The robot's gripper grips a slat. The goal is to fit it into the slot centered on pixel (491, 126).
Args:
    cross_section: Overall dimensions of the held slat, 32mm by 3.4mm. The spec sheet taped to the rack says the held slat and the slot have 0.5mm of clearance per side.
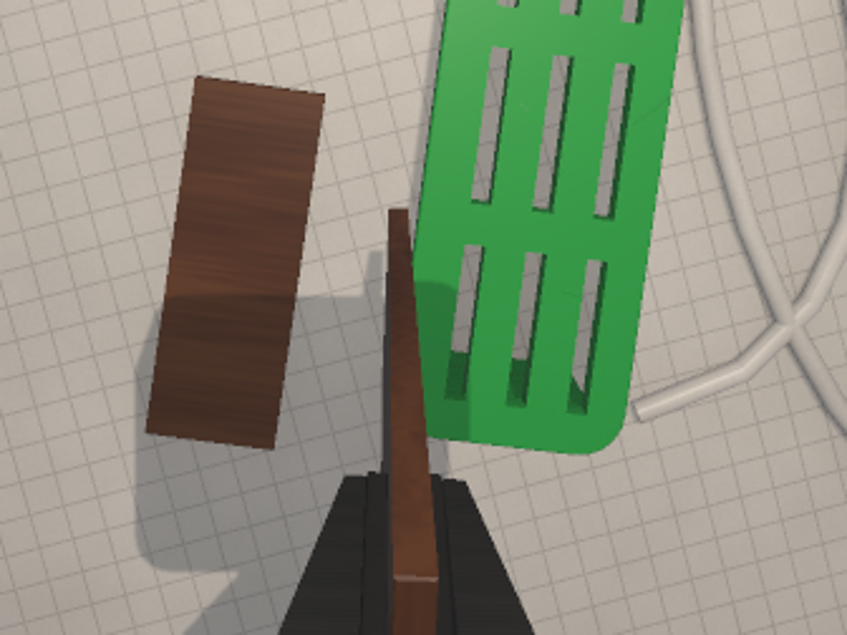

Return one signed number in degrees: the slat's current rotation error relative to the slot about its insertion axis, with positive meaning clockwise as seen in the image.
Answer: -5
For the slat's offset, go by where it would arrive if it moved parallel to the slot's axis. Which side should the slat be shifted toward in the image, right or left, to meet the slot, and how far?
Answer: Right, 21 mm
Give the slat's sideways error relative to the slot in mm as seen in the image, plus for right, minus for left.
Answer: -21 mm
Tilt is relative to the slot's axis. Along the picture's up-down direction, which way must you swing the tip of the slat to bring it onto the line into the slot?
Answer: Downward
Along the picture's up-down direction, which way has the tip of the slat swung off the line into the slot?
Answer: Upward
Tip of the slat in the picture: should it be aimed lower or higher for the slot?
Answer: lower
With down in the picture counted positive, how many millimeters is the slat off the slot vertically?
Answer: 26 mm
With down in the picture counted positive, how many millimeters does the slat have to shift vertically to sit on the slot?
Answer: -26 mm
